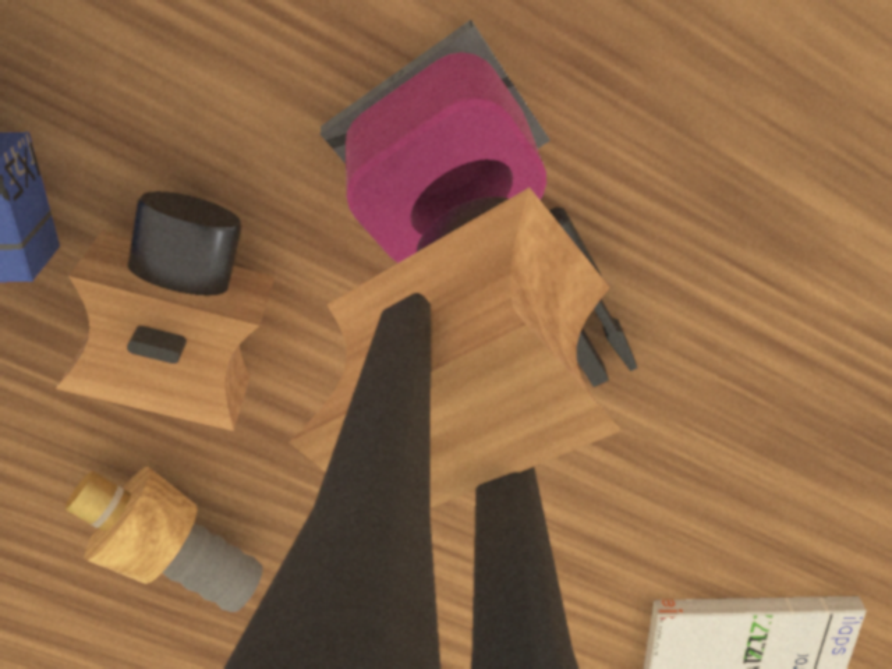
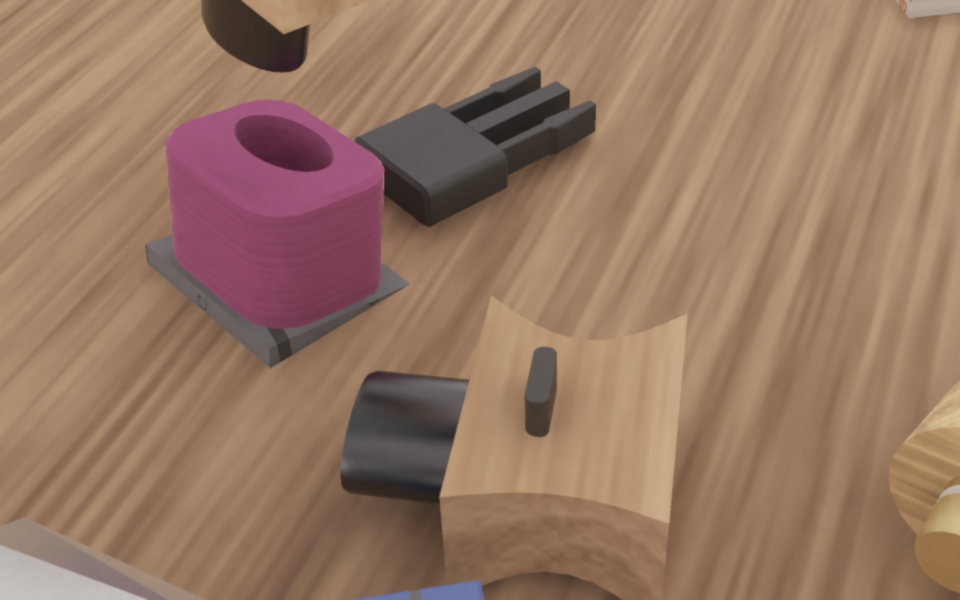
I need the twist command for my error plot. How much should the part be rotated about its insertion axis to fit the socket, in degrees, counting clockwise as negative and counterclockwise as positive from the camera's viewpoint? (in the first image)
-3°

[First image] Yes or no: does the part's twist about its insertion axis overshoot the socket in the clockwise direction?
No

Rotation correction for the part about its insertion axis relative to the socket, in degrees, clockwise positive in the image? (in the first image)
+3

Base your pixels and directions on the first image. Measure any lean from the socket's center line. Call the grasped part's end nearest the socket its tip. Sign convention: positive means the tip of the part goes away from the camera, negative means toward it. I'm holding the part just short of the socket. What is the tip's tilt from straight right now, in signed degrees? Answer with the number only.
-2

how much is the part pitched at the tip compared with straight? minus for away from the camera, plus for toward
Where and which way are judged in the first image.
+2°

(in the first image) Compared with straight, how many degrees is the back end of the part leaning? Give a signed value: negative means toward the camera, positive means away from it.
+2°

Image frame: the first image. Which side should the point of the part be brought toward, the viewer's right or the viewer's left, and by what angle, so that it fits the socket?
The viewer's left, 11°

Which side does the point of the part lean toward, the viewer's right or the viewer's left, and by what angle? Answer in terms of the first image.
The viewer's right, 11°

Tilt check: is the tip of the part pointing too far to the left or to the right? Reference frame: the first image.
right

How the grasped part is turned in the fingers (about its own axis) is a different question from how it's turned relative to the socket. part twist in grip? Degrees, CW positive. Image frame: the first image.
-3°

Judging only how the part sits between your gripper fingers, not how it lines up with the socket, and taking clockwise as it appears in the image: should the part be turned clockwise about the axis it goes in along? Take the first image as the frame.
Yes

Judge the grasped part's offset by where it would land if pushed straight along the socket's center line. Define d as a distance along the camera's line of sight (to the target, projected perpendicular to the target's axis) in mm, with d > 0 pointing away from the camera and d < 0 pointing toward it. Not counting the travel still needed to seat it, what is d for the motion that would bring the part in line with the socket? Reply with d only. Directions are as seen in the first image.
5.1
